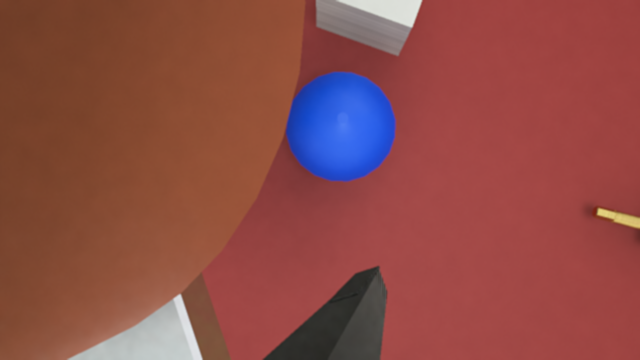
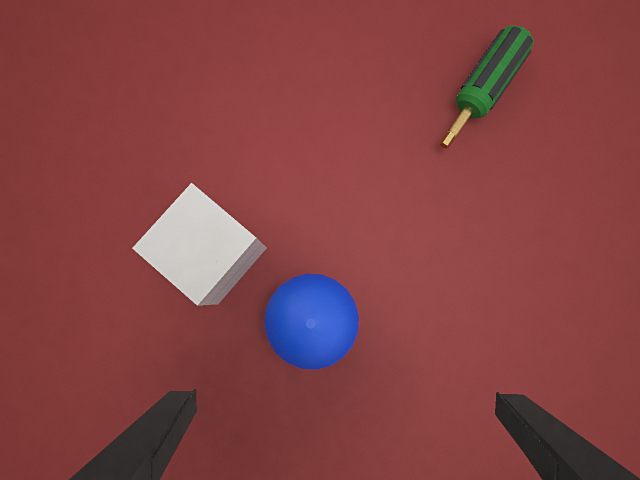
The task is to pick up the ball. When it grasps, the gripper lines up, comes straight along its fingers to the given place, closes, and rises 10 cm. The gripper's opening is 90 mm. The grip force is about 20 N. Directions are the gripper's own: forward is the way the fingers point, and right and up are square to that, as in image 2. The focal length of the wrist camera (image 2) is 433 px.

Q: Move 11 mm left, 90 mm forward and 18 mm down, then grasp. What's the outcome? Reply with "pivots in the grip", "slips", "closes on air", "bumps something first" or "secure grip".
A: closes on air
